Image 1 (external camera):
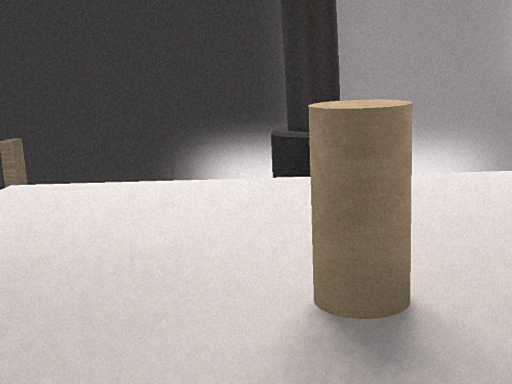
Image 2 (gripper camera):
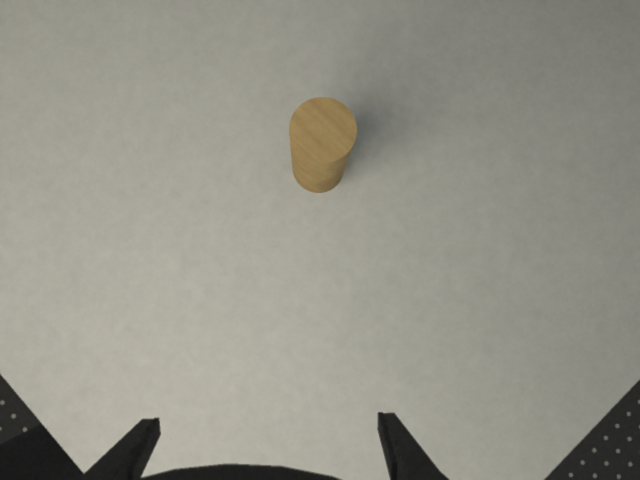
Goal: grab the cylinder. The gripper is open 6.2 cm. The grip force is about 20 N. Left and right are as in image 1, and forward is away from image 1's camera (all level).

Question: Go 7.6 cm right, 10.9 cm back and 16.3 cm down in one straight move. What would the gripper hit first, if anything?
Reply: The cylinder
